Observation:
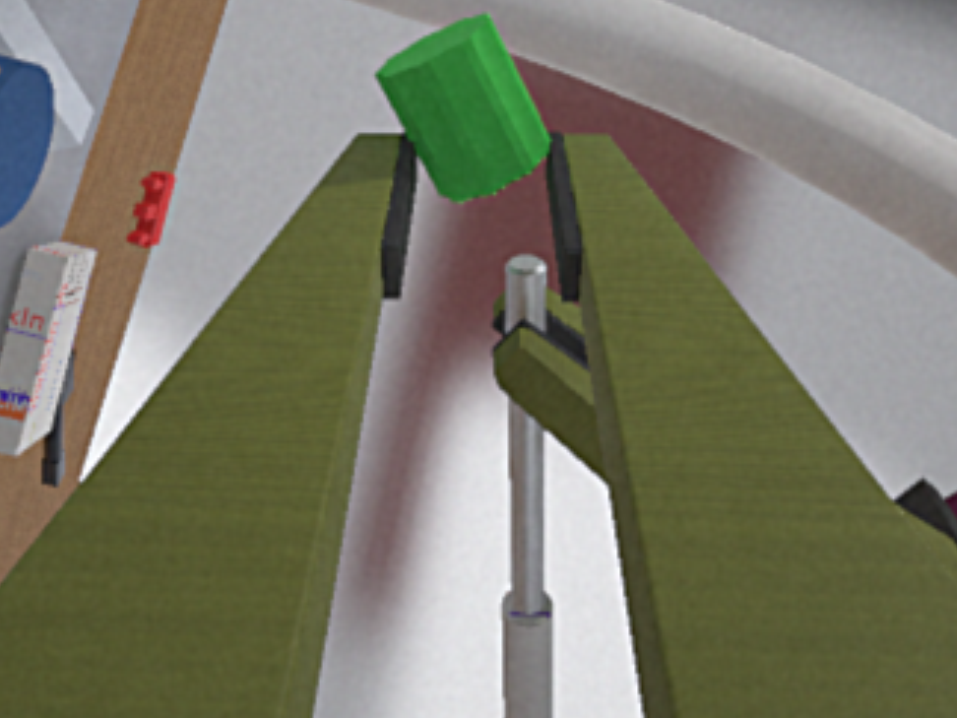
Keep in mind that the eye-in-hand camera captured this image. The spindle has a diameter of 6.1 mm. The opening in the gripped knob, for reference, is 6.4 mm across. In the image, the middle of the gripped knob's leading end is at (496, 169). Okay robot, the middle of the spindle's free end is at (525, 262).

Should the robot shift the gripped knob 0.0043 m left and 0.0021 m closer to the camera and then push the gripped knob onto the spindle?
No. That move goes the wrong way. Tilt the gripped knob's back end 25 degrees right, pivoting on its leading end. Move the gripped knob 0.0043 m right and 0.0021 m closer to the camera. Then guide it straight on.
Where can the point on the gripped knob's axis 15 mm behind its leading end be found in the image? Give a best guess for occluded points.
(451, 82)
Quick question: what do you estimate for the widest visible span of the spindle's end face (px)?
31
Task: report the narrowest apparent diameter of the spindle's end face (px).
14
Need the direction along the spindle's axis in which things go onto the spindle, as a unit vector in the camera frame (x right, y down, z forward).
[0.04, 0.93, 0.36]
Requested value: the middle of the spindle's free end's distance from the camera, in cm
14.2 cm
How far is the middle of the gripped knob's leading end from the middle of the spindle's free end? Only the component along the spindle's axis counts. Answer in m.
0.0147 m
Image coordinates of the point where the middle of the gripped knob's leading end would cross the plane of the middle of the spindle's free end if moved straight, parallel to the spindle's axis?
(497, 256)
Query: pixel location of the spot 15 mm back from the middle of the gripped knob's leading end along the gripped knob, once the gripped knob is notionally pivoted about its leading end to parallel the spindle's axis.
(494, 72)
